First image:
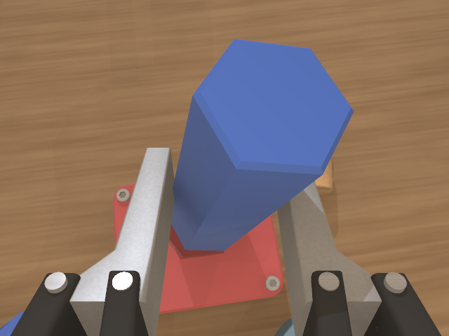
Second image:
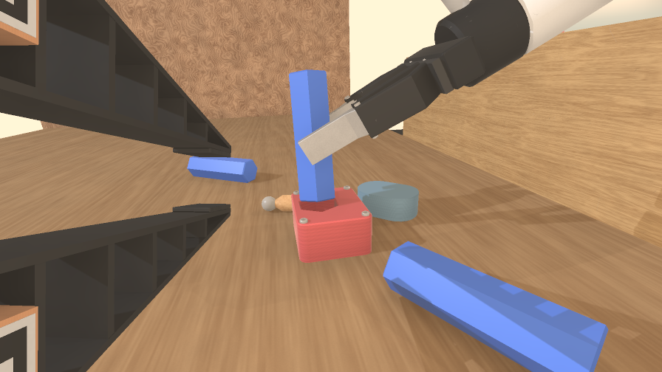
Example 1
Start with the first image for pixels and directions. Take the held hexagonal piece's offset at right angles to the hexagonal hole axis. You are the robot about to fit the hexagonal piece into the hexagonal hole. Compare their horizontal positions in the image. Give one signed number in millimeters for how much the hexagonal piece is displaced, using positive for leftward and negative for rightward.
-3.4 mm
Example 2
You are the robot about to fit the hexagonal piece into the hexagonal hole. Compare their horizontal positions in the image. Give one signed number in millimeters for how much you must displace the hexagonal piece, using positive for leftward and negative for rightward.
+3.4 mm
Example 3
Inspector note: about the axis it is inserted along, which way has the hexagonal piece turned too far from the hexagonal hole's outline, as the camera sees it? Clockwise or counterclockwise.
clockwise
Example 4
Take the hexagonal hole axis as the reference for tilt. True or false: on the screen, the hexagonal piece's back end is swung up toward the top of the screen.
True
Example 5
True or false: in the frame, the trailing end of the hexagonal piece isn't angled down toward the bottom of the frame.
True
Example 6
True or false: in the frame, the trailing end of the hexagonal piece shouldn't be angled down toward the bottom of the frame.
False
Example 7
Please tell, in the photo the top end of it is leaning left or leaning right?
right
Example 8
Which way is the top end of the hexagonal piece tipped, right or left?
It's tipped right.
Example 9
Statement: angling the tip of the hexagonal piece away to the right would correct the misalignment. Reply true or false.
true
